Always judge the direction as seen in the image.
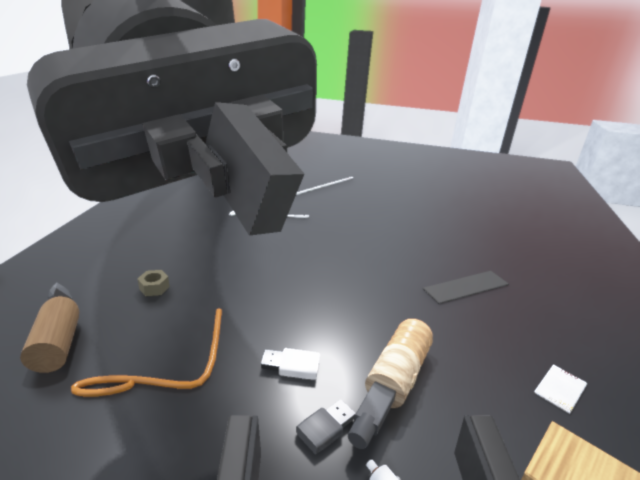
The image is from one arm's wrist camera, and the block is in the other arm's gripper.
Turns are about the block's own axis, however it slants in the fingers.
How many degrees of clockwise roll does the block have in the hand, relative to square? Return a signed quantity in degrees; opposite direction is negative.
18
